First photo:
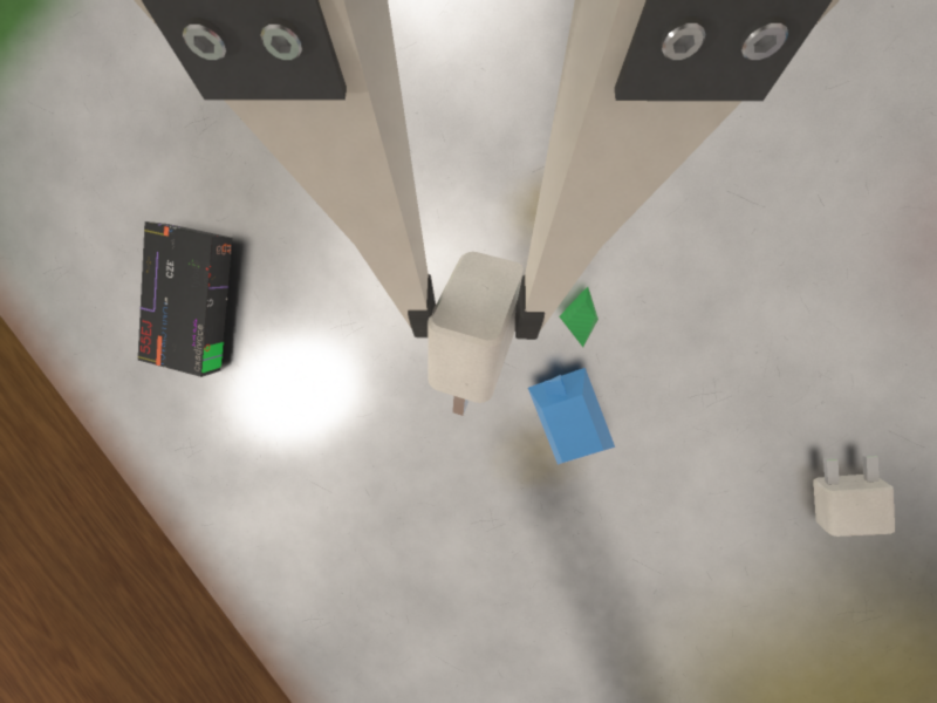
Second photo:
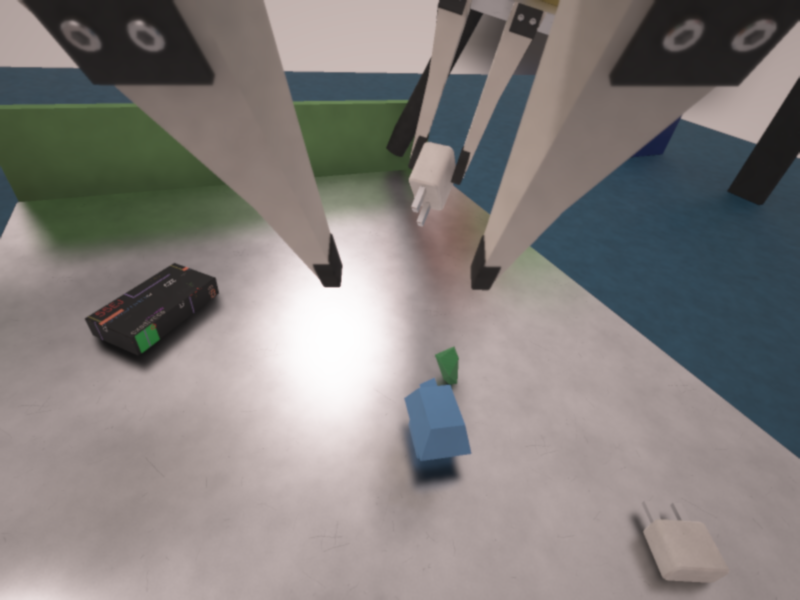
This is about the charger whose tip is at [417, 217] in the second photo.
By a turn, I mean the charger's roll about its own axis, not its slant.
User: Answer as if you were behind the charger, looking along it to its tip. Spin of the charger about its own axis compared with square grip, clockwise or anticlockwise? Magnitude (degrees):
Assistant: Clockwise, 17°
